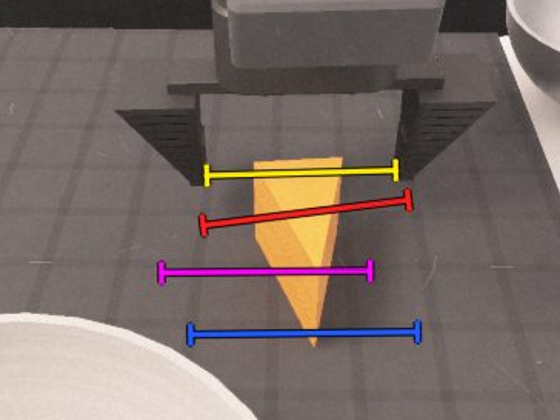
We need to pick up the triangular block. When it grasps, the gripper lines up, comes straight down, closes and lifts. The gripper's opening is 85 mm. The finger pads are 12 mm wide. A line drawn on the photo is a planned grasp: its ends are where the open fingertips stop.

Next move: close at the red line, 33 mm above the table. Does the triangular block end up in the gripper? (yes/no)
yes
